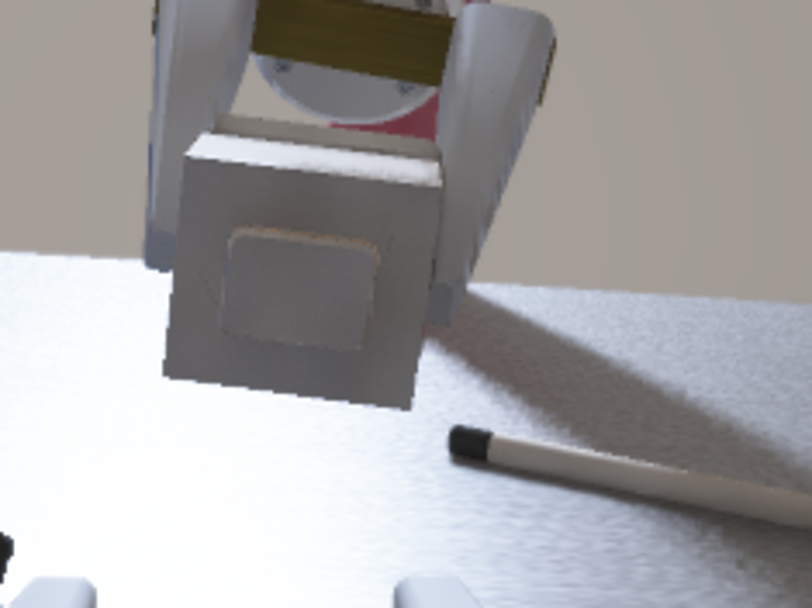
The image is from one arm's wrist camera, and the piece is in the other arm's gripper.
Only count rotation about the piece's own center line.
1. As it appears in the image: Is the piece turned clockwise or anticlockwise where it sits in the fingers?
Anticlockwise

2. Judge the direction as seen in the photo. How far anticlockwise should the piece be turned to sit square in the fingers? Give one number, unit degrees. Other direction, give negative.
-3

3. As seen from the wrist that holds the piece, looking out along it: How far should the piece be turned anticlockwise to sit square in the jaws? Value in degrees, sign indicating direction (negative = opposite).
+3

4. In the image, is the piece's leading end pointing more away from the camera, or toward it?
Toward

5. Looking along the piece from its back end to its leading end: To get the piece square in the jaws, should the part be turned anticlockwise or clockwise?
Anticlockwise
